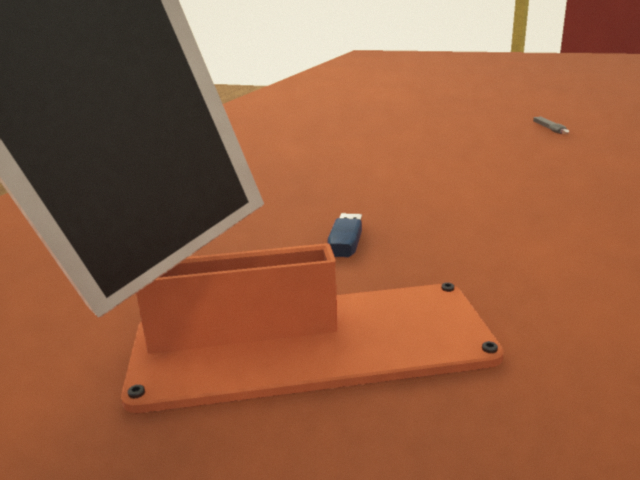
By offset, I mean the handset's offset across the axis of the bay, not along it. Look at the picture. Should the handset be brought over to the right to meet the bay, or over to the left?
right
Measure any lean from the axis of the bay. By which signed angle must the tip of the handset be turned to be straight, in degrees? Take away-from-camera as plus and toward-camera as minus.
-6°
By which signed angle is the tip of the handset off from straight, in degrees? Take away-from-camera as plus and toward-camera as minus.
+6°
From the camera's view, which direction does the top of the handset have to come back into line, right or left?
Right
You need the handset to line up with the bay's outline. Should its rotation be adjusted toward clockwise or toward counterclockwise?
It should be adjusted toward clockwise.
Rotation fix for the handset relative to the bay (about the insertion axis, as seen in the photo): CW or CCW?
CW
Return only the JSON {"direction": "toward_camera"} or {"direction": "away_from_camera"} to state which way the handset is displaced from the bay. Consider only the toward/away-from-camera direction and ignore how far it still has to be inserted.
{"direction": "toward_camera"}
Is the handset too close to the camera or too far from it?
Too close
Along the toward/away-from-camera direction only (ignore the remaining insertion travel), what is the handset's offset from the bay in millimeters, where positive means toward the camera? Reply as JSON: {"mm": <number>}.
{"mm": 13}
